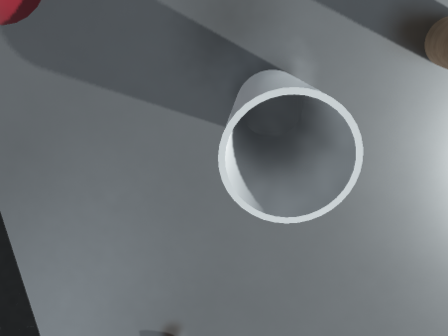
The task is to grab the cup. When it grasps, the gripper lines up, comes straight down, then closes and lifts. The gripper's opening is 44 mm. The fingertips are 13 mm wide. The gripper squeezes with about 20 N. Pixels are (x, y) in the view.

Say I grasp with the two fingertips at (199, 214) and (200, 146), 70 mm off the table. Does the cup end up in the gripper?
No.
